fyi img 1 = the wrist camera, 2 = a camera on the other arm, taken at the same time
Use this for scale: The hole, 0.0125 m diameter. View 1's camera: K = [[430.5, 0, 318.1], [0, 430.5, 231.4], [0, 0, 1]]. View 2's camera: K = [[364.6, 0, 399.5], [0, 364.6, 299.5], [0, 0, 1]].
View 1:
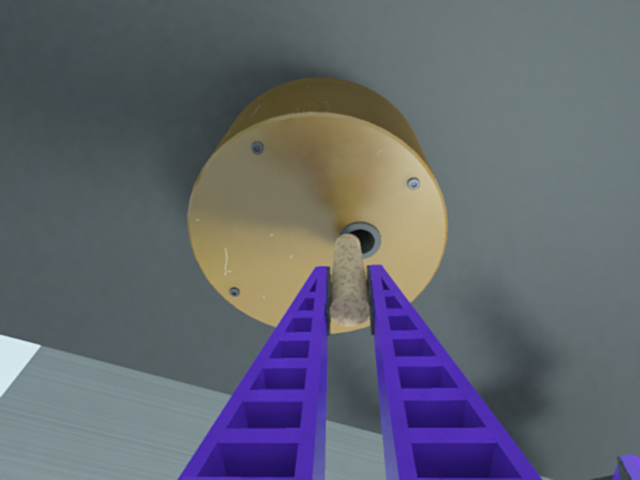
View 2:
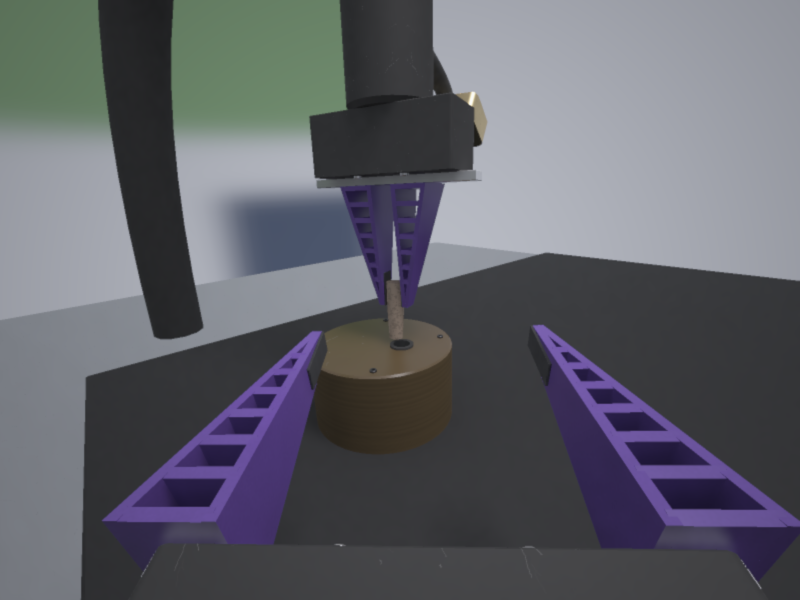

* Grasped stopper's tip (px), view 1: [347, 244]
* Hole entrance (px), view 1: [359, 241]
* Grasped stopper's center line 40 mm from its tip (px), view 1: [349, 306]
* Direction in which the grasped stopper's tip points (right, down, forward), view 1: [0.04, -0.47, 0.88]
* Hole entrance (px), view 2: [401, 343]
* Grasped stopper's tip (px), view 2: [396, 337]
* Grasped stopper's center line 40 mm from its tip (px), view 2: [395, 285]
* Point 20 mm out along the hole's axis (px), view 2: [400, 318]
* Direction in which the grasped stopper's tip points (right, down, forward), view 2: [0.01, 0.97, 0.24]
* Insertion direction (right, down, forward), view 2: [0.04, 0.95, 0.30]
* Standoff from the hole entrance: 0.0039 m
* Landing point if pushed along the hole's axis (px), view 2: [396, 341]
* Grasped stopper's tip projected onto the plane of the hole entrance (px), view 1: [347, 239]
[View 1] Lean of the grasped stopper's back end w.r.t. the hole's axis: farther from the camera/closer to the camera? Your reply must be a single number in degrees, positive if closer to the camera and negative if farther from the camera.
3.7
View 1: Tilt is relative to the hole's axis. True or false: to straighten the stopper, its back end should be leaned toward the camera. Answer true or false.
false
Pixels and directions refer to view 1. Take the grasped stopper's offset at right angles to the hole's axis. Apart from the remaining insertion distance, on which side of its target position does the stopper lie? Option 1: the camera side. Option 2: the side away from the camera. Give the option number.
1
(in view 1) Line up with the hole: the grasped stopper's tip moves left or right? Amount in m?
Right, 0.0051 m
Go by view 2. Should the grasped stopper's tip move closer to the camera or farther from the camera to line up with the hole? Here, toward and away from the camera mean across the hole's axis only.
Closer
